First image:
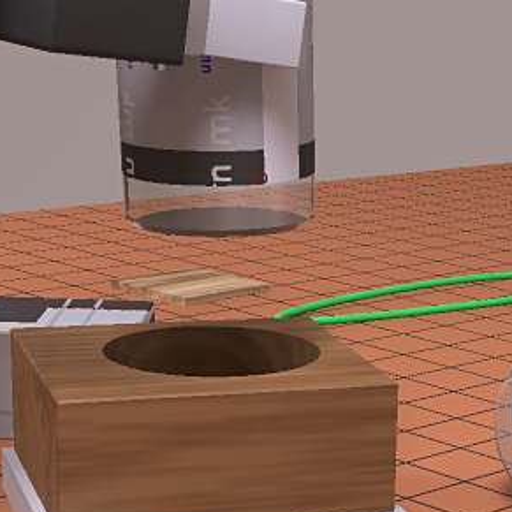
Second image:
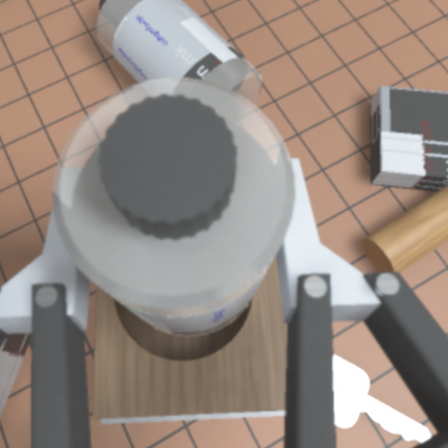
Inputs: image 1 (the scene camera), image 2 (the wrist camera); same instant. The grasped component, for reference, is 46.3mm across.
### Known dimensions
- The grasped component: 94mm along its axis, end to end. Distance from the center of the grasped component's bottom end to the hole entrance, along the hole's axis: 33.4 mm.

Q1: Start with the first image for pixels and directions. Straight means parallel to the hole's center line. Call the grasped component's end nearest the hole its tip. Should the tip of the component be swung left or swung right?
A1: It should be swung left.
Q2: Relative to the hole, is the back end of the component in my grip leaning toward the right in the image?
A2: No
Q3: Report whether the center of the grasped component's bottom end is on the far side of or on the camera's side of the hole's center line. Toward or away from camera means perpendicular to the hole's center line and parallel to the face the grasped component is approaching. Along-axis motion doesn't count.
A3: camera's side
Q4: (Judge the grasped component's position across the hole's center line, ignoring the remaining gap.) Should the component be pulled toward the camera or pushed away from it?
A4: pushed
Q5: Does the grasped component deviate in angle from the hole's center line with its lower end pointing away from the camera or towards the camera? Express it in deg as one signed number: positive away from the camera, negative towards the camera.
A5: 0.3
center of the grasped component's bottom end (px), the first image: [221, 221]
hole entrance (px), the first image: [212, 350]
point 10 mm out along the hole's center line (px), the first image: [212, 311]
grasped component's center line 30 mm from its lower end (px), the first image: [216, 97]
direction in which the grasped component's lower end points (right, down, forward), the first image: [-0.02, 0.95, 0.31]
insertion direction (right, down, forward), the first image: [-0.05, 0.95, 0.30]
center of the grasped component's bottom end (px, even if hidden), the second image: [189, 263]
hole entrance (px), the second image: [183, 286]
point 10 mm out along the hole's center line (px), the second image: [181, 281]
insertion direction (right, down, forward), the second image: [0.03, 0.41, 0.91]
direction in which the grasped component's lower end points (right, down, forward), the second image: [0.03, 0.38, 0.93]
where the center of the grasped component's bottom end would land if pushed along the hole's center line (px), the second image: [193, 282]
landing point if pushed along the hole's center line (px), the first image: [221, 353]
